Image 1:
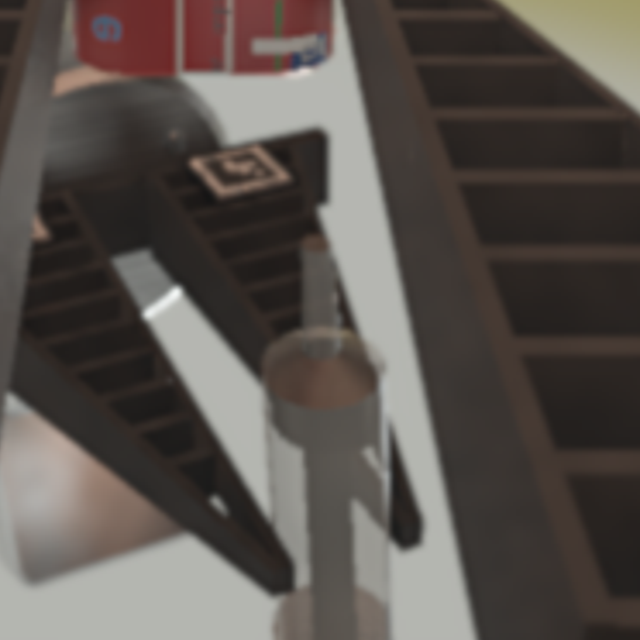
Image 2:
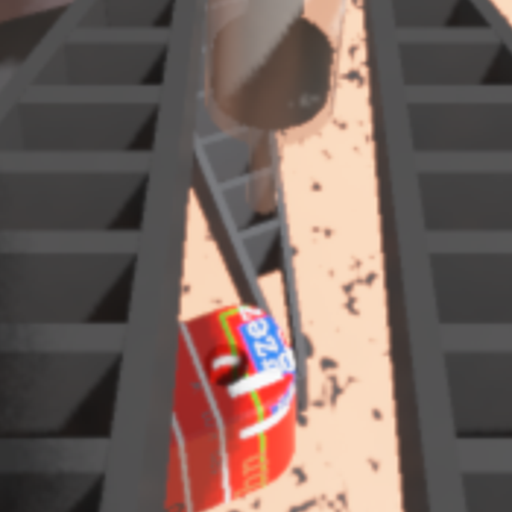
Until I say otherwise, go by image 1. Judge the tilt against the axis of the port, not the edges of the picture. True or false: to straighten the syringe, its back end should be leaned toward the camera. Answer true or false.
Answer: true

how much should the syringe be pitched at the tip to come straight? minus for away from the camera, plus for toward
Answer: -2°

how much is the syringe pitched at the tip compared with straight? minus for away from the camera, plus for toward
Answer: +2°

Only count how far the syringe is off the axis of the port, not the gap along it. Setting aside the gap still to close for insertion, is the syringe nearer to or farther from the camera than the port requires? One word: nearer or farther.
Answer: nearer

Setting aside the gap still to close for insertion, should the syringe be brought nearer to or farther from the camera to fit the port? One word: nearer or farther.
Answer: farther

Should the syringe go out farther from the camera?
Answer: Yes

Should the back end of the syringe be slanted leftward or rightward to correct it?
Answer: It should be slanted leftward.

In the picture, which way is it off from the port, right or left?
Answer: right
